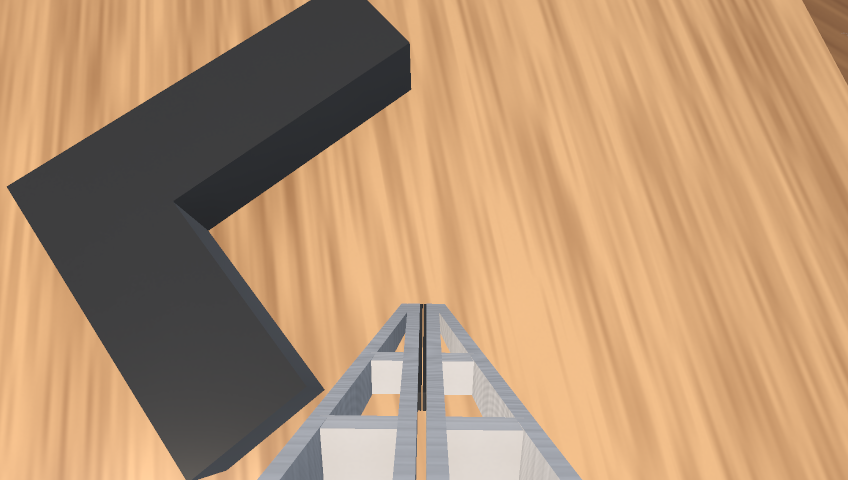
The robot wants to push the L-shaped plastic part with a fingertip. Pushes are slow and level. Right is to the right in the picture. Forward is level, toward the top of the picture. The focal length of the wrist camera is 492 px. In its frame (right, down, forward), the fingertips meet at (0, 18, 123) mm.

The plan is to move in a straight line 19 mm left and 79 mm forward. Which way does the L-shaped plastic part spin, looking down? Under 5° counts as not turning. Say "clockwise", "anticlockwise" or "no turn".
anticlockwise

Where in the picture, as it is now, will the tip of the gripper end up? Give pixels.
(359, 51)

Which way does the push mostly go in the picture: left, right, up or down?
up

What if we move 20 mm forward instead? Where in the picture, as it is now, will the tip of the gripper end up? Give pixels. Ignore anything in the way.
(423, 233)
